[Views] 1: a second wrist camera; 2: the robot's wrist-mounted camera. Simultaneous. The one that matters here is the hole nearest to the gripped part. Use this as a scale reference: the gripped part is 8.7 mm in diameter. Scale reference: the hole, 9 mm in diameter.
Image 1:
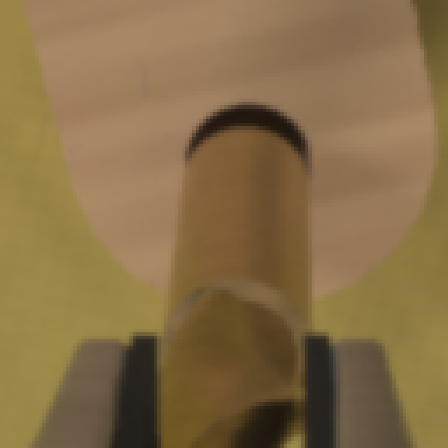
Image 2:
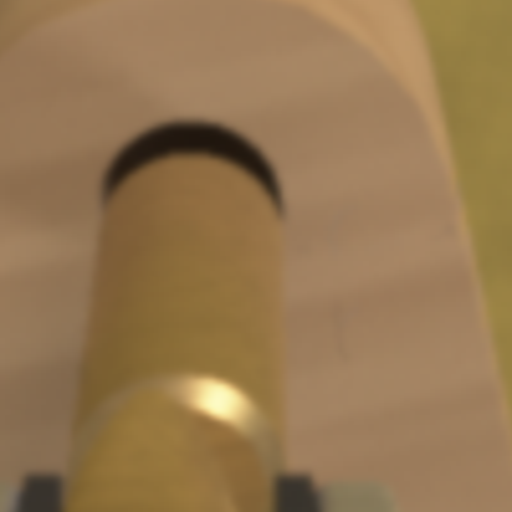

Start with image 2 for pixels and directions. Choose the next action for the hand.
It's lined up and straight, so push it straight in.
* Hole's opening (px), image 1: [248, 164]
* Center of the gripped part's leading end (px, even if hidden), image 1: [245, 184]
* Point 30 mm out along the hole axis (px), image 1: [240, 310]
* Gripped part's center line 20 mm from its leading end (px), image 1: [240, 280]
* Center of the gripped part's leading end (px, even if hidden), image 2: [191, 238]
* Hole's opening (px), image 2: [190, 209]
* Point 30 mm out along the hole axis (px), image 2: [178, 420]
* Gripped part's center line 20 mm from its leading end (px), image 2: [183, 378]
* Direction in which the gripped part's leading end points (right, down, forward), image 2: [0.00, -0.30, 0.96]
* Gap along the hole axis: 4.7 mm
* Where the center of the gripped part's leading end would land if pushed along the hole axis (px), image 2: [192, 210]
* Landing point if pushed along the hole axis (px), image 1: [246, 164]
